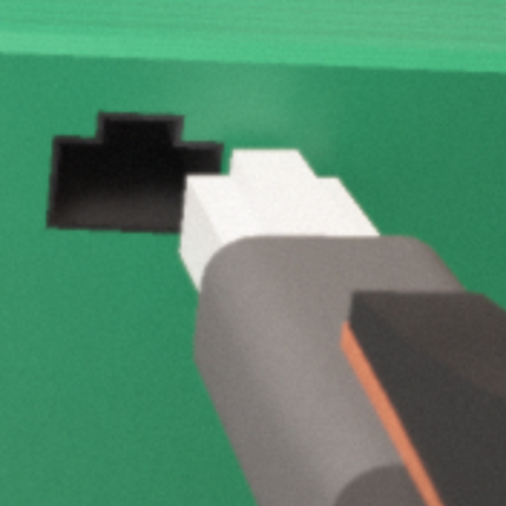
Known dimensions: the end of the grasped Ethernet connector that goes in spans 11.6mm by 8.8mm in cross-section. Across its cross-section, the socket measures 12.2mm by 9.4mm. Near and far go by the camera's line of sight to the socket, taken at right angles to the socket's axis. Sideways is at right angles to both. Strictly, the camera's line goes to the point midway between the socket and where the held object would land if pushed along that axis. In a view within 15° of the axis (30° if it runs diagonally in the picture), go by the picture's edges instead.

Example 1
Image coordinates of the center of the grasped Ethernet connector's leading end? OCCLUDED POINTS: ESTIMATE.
(256, 214)
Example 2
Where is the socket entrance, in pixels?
(133, 185)
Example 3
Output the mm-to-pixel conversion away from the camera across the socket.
11.2
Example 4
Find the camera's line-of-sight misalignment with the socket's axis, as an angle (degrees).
29
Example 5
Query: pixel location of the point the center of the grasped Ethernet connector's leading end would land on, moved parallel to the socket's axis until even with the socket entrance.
(252, 203)
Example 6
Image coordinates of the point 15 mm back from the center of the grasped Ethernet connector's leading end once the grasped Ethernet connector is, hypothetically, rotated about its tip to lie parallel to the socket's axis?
(299, 318)
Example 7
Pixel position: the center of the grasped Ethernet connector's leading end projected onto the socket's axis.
(136, 196)
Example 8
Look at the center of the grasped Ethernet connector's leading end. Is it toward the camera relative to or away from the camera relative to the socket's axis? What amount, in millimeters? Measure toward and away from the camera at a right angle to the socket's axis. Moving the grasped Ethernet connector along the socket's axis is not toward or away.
5 mm away
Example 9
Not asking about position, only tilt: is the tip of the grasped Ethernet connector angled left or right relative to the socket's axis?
Left
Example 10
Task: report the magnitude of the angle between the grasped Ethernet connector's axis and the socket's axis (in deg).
5
